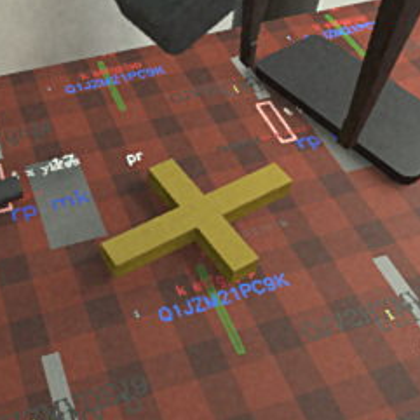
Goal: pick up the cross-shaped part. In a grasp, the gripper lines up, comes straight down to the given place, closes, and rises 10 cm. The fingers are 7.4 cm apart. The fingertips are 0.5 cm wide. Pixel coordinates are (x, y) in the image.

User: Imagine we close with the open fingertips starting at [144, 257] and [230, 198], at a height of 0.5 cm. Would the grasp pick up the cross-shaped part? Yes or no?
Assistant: No
